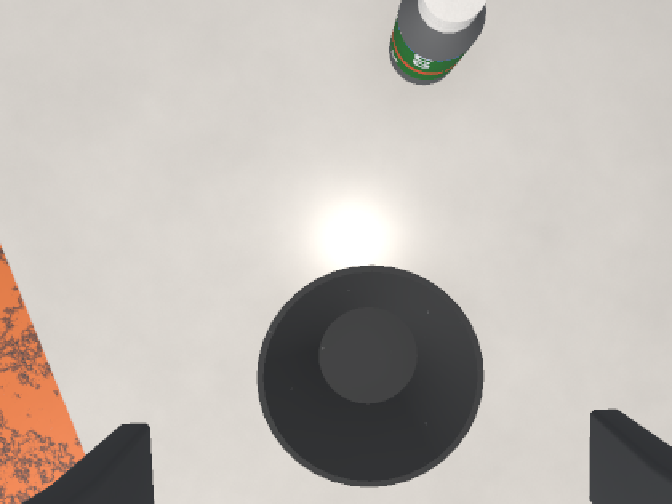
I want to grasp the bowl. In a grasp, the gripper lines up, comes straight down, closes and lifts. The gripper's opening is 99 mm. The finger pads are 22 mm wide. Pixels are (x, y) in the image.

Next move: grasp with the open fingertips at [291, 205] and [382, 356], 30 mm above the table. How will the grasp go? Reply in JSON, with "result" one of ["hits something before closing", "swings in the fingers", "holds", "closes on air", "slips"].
{"result": "swings in the fingers"}
